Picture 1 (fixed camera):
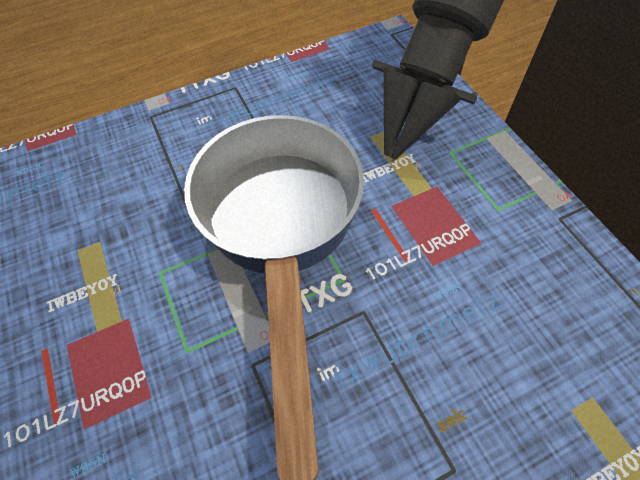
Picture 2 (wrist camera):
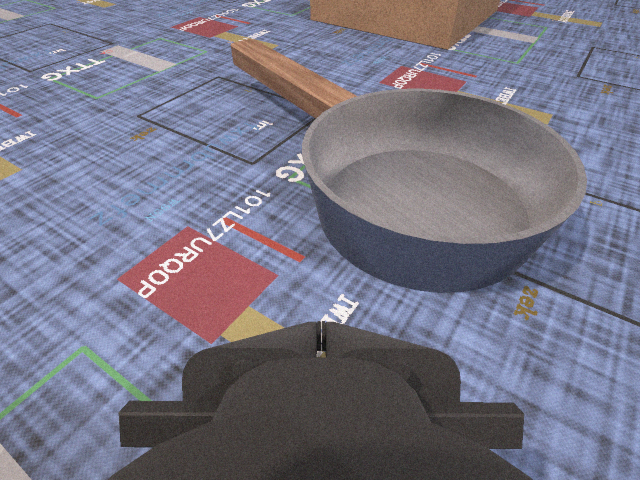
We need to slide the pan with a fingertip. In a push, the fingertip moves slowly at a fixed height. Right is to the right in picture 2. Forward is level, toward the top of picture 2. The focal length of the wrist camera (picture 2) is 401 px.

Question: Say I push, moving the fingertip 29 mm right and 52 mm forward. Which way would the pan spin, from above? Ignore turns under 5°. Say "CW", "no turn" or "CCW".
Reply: no turn

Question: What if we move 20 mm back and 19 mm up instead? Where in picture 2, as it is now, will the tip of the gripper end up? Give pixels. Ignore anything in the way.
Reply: [321, 348]
